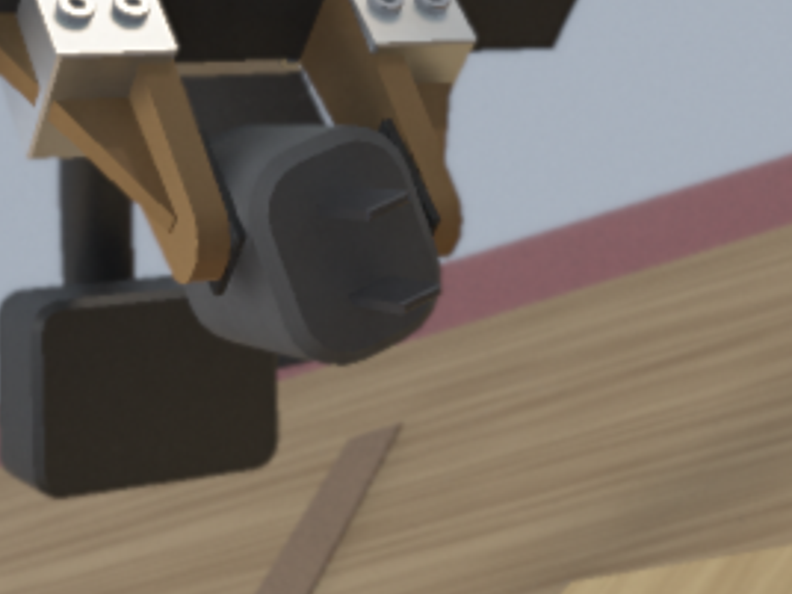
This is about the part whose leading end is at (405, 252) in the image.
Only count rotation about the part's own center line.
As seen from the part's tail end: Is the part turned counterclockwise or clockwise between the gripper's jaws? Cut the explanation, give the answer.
Clockwise

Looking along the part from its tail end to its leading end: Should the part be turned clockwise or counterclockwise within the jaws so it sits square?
Counterclockwise
